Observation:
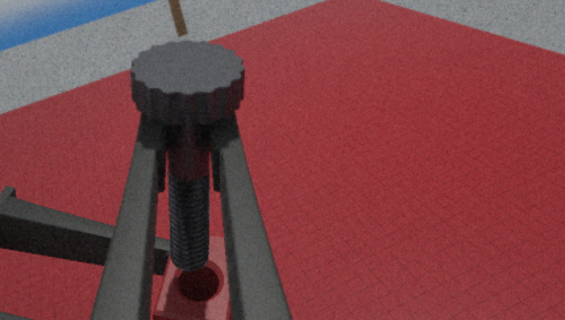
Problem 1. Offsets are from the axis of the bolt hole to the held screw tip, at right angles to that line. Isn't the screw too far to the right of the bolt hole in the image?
No
